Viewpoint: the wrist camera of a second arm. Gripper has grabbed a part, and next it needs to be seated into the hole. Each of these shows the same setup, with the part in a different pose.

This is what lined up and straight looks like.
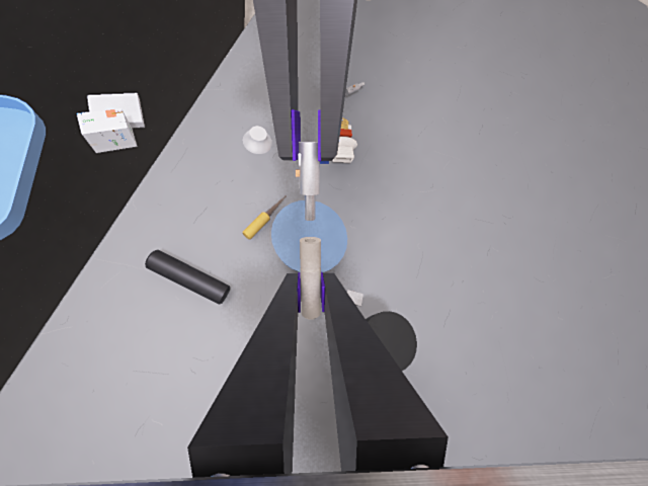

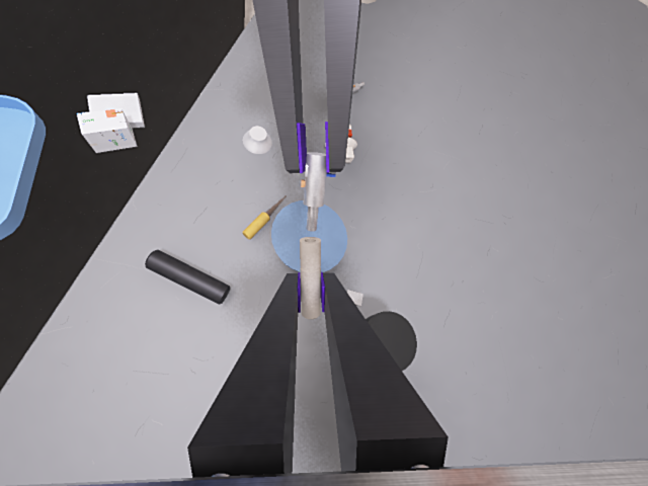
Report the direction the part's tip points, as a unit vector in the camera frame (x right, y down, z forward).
[-0.09, 0.90, 0.42]

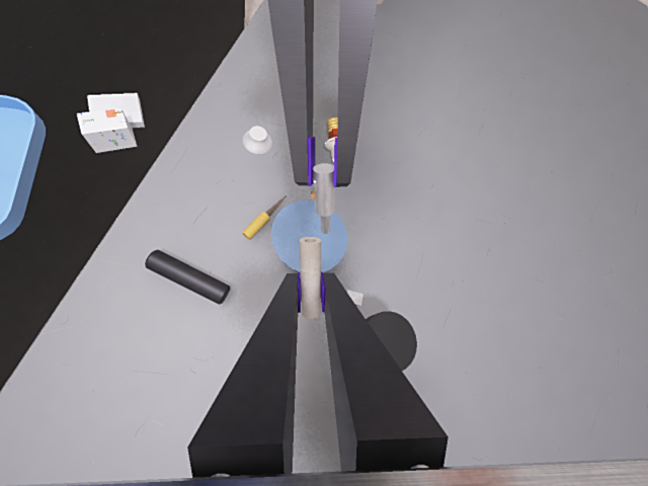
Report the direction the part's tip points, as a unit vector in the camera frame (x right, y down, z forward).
[0.04, 0.74, 0.67]

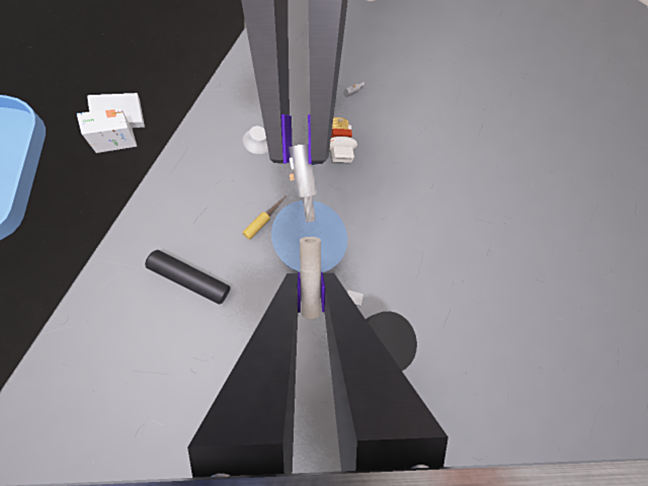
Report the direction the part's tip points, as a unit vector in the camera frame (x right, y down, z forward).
[0.14, 0.94, 0.32]

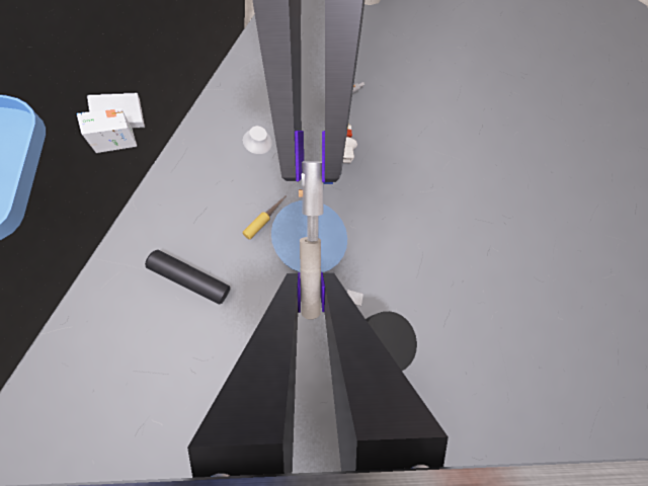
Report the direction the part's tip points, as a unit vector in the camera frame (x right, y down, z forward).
[-0.01, 0.94, 0.35]

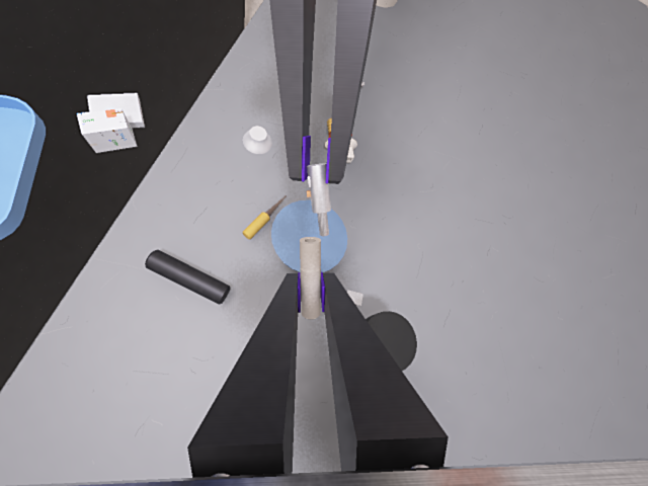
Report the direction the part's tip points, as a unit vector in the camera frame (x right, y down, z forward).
[0.12, 0.93, 0.35]

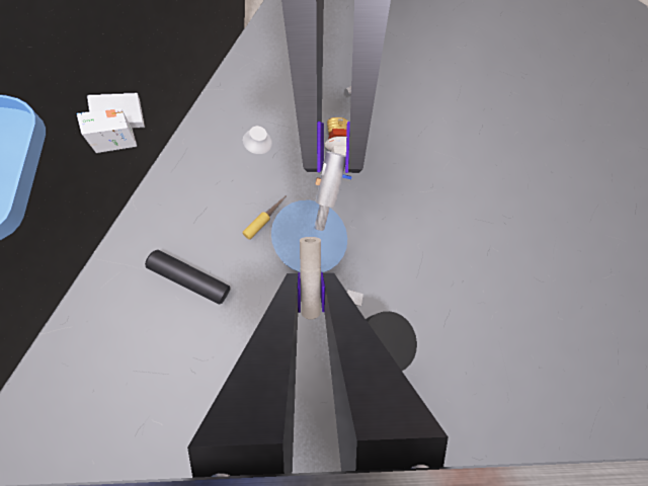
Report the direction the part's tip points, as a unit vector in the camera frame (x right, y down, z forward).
[-0.22, 0.90, 0.39]

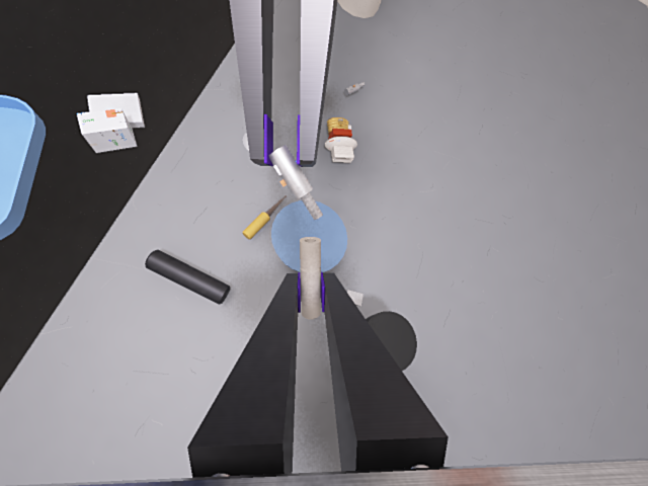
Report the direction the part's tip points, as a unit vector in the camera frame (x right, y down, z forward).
[0.52, 0.81, 0.26]
